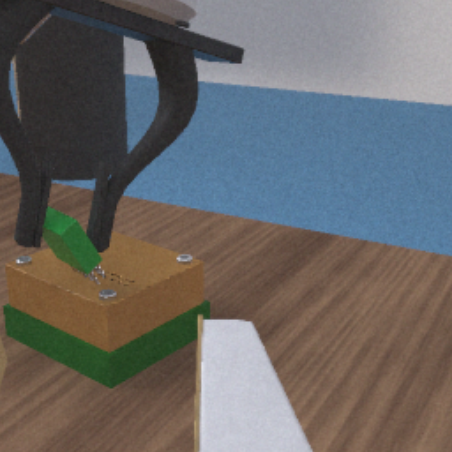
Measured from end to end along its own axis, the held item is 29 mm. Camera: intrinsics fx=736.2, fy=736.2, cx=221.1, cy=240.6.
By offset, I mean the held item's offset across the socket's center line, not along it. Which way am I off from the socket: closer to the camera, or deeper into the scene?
Closer to the camera.
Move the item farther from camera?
Yes
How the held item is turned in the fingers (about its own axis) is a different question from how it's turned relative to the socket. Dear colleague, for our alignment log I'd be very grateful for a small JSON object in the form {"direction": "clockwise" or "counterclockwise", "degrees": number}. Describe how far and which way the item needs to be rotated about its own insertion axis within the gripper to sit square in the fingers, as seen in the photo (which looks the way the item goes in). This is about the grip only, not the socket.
{"direction": "clockwise", "degrees": 12}
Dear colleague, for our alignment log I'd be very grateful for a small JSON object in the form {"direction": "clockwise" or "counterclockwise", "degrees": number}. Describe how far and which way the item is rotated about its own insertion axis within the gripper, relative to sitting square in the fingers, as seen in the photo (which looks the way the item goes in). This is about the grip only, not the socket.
{"direction": "counterclockwise", "degrees": 12}
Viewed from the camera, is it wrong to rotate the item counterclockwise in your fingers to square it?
Yes
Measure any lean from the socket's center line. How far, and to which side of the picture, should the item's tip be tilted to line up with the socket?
22° to the left
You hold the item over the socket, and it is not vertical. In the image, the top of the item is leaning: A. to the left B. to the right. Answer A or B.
A
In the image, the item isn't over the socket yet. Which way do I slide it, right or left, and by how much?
Right, 9.9 mm
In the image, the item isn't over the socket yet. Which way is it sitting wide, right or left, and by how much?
Left, 9.9 mm
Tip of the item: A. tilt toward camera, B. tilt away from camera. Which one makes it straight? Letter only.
A
